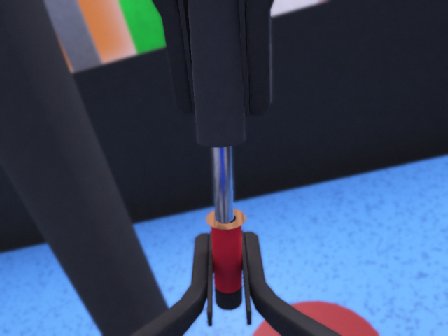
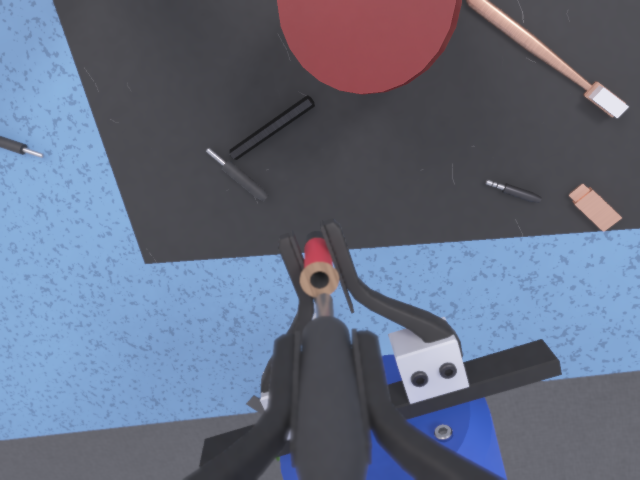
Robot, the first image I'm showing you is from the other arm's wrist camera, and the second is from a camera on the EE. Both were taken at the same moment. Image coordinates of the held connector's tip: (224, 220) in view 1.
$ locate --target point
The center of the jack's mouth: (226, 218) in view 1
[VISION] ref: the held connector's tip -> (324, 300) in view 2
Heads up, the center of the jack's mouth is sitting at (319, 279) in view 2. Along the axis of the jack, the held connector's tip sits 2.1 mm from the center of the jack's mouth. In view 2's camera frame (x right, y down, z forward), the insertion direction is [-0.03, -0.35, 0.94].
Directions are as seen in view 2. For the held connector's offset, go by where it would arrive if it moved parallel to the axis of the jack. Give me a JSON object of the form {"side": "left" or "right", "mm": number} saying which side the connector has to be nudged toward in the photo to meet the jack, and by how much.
{"side": "left", "mm": 1}

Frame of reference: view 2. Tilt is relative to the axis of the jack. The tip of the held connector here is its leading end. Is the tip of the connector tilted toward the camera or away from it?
away

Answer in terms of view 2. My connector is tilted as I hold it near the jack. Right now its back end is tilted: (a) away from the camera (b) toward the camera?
b

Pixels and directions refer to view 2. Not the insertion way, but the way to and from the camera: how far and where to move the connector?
4 mm closer to the camera

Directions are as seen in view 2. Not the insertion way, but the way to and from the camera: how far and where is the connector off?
4 mm too far from the camera

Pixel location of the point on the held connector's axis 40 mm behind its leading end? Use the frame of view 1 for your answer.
(216, 18)

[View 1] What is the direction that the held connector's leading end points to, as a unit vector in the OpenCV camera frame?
[0.04, 0.93, 0.36]

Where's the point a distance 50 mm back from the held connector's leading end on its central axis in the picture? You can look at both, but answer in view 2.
(331, 451)

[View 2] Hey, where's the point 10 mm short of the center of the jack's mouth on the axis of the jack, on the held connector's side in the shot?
(321, 299)

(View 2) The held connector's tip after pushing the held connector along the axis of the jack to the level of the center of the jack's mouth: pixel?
(323, 295)

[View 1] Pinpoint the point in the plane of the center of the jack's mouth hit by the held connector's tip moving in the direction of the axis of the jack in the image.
(224, 228)

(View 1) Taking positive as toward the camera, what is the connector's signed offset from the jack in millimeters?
+4 mm
